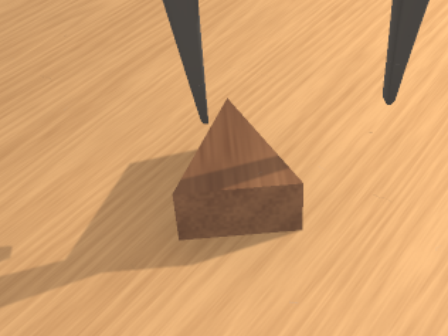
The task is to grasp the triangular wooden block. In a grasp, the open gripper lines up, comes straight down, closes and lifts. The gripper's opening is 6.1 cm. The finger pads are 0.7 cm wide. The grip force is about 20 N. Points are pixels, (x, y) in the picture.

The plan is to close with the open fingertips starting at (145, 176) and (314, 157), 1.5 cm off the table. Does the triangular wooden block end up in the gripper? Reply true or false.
true
